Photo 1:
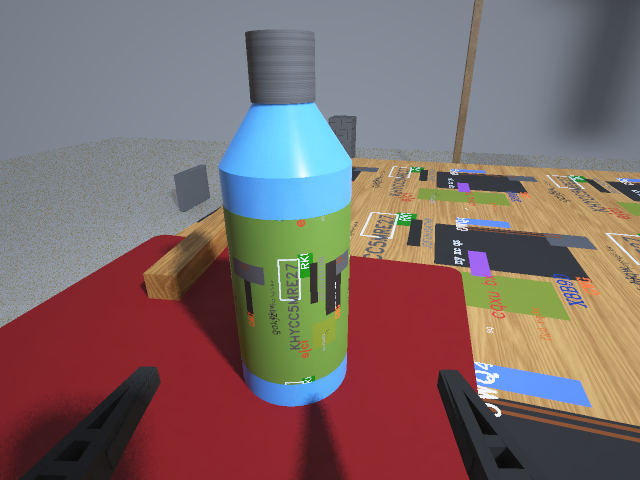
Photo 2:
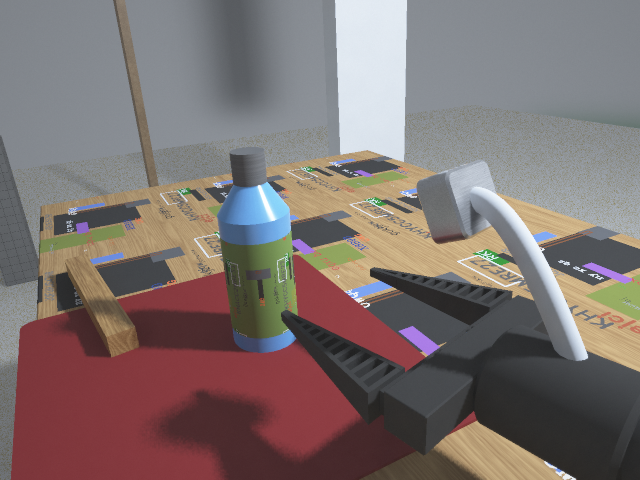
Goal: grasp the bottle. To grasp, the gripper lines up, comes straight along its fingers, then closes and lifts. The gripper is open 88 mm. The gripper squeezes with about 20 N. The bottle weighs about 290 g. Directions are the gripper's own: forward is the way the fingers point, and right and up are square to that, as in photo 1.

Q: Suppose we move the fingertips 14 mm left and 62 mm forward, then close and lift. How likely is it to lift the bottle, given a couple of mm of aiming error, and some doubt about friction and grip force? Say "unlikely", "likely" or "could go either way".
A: unlikely
